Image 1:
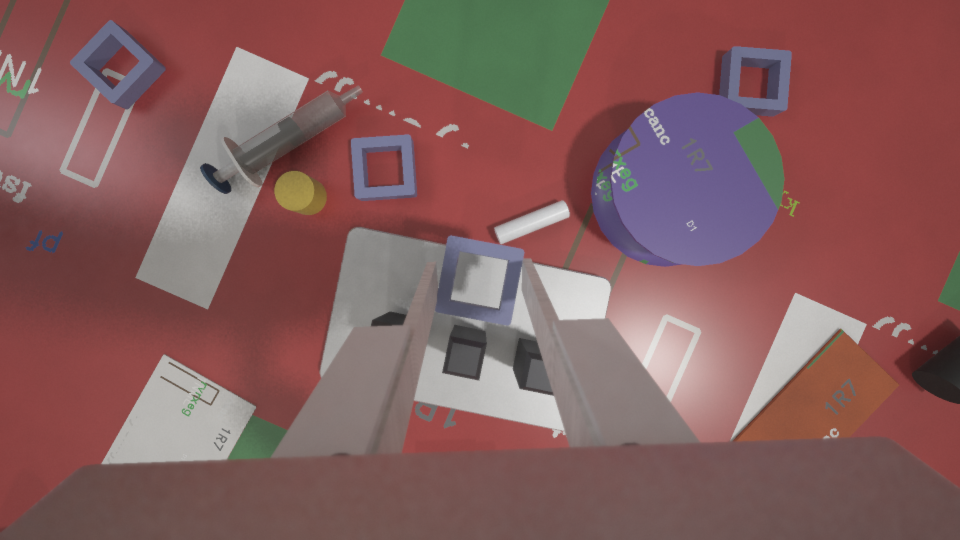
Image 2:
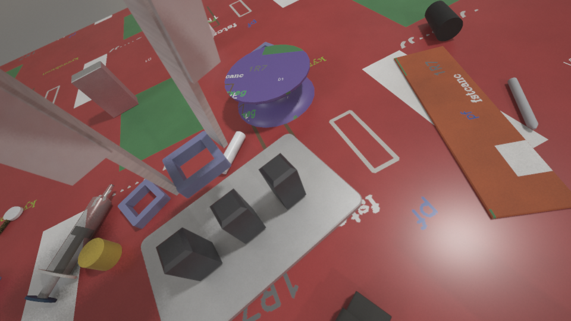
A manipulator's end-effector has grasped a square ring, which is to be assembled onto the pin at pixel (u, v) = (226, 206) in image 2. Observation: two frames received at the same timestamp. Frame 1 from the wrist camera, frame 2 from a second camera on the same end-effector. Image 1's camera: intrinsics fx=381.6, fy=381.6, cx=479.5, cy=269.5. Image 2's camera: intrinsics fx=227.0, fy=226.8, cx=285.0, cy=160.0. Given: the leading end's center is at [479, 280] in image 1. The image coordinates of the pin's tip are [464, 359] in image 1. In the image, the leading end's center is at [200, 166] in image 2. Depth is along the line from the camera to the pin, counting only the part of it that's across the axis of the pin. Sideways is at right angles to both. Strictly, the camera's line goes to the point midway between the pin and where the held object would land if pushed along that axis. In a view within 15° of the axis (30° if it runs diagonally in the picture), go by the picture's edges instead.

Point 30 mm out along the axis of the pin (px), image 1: [460, 381]
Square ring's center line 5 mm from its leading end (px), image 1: [479, 280]
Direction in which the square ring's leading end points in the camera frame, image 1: [0.00, 0.00, 1.00]
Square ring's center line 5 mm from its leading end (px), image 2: [195, 161]
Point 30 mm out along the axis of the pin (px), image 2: [193, 178]
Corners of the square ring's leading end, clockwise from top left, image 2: [170, 166], [210, 138], [232, 165], [187, 199]
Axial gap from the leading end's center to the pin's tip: 1.6 mm
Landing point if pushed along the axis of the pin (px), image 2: [201, 167]
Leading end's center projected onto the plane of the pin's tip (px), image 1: [479, 279]
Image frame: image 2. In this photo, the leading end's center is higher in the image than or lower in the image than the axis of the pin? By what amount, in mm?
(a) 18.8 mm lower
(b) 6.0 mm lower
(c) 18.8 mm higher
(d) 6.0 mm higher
d
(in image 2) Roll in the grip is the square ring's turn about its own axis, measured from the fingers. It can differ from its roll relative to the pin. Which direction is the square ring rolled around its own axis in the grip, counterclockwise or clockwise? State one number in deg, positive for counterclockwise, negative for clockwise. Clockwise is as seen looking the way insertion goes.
-13
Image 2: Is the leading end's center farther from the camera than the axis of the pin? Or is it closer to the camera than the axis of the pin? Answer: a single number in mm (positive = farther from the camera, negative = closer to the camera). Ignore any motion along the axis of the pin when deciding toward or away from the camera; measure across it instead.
32.1
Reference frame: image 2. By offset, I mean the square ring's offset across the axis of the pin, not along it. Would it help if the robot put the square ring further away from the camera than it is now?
No
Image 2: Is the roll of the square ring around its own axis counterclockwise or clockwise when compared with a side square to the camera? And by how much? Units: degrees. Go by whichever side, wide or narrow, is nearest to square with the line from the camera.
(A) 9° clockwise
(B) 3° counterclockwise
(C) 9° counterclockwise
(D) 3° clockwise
A
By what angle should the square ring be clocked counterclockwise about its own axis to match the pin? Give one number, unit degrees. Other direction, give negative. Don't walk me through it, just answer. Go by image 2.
-1
